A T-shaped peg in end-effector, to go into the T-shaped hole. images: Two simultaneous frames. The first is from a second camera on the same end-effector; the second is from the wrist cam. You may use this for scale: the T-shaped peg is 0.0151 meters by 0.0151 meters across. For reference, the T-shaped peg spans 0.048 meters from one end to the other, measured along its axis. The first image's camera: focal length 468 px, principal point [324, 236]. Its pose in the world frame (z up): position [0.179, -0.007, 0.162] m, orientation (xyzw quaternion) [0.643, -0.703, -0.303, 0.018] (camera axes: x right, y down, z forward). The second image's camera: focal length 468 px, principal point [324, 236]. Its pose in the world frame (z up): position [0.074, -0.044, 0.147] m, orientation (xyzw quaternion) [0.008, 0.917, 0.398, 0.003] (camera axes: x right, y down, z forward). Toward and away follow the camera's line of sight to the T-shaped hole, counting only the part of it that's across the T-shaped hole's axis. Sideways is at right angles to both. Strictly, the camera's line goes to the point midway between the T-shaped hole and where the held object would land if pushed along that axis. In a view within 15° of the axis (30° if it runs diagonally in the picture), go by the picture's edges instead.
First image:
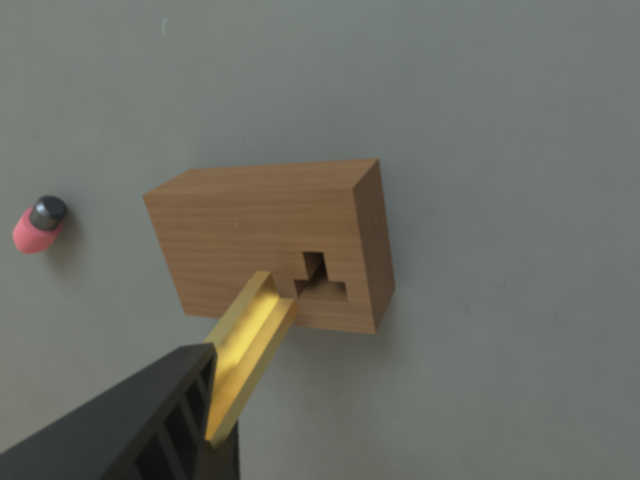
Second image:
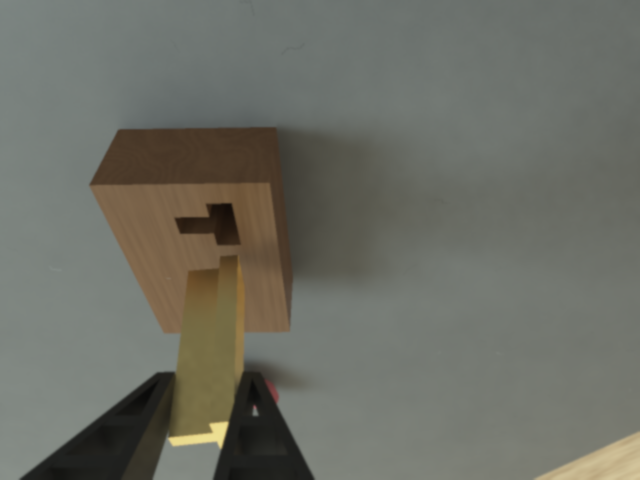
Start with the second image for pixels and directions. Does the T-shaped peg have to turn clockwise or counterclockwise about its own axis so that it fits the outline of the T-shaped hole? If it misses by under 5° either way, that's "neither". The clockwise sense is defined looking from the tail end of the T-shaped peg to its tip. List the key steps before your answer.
Across its tip, its midline runs from [190, 275] to [241, 271]
Matched to the T-shaped hole, that would run from [190, 276] to [241, 271]
So it's rolled about 1° clockwise
Answer: neither
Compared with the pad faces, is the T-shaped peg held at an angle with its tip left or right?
left
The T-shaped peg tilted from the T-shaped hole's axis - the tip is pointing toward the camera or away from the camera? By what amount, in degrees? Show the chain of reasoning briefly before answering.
Tip at [215, 273]
30 mm back along its center line: [209, 365]
If it were straight, that would be at [197, 366]
The difference has a component of 2.4 px toward the camera
At about 1.87 px/mm, that's 2.4 / 1.87 = 1.3 mm
Its tail end leans asin(1.3 / 30) = 2° that way, so its tip points away from the camera
Answer: 2° away
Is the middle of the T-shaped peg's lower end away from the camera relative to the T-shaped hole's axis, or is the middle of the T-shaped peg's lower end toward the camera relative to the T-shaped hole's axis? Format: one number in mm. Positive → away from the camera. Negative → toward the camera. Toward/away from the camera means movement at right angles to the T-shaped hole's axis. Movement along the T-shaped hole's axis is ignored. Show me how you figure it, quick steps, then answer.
The second image: tip at [215, 273], T-shaped hole at [206, 225]
The first image: tip at [270, 291], T-shaped hole at [317, 276]
Let g be the gap along the axis, d the offset away from the second image's camera, and s the offset to the right in the second image
s ≈ 5.4 mm
In the second image it looks 13.3 mm out along the axis: 0.73 g + 0.68 d - 0.02 s = 13.3
In the first image it looks -9.0 mm across the axis (right is positive): -0.93 d + 0.37 s = -9.0
Solving: g = 7.4 mm, d = 11.8 mm
Answer: 11.8
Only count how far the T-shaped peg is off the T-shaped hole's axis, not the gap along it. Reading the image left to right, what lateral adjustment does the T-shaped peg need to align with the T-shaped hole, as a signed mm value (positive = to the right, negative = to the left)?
-5.4 mm
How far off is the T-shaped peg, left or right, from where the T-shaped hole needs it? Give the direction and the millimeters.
5.4 mm right
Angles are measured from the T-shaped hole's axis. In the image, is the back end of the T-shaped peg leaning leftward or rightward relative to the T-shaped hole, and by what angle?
Rightward, 6°
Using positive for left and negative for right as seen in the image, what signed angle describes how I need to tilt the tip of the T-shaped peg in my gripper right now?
-6°
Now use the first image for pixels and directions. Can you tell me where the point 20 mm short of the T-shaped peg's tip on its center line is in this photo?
[238, 338]
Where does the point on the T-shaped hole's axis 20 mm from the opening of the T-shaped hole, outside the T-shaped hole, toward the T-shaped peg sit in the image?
[289, 315]
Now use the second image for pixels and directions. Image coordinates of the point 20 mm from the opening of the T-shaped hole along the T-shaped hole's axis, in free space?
[193, 280]
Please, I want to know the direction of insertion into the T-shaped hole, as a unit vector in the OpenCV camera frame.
[0.00, -0.73, 0.68]
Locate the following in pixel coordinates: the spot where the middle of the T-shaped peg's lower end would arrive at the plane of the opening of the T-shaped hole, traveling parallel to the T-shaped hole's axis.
[219, 254]
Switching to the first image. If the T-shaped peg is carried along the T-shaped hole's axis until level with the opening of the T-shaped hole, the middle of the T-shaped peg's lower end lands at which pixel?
[281, 278]
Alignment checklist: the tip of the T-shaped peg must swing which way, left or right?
right
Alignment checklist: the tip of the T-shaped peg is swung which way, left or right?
left
